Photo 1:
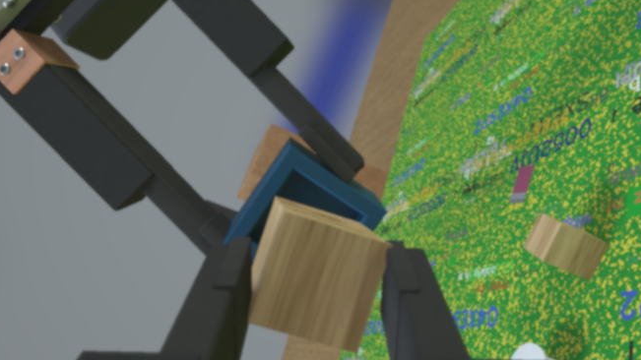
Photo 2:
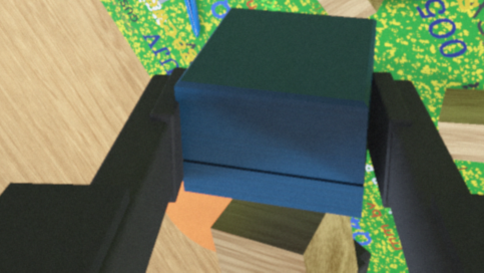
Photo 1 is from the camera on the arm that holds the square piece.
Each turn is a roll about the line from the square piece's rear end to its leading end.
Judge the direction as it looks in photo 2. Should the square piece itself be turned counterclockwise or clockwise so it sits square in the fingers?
clockwise

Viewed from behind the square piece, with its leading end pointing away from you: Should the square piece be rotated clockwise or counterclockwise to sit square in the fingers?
counterclockwise
